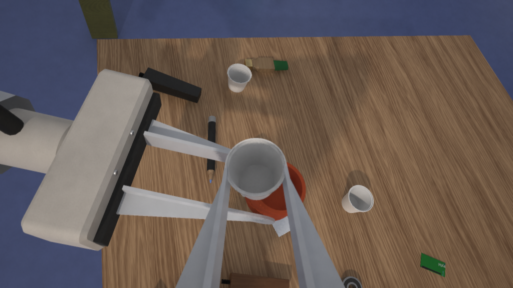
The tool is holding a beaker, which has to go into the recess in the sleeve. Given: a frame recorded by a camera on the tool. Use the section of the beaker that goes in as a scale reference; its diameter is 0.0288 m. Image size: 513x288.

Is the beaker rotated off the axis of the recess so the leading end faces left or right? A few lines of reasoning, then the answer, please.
Leading end at (256, 181)
30 mm back along its center line: (255, 168)
If it were straight, that would be at (267, 168)
The difference has a component of 11.1 px left
At about 1.44 px/mm, that's 11.1 / 1.44 = 7.7 mm
Its back end leans asin(7.7 / 30) = 15° that way, so its leading end points right
=> Right
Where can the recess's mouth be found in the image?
(279, 186)
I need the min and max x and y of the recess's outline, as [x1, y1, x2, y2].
[255, 163, 302, 210]
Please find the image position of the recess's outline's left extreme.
(255, 184)
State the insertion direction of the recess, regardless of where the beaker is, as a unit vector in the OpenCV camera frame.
[-0.24, 0.41, 0.88]
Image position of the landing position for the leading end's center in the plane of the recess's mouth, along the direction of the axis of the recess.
(255, 183)
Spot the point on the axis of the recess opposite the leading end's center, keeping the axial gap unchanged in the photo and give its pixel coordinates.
(281, 184)
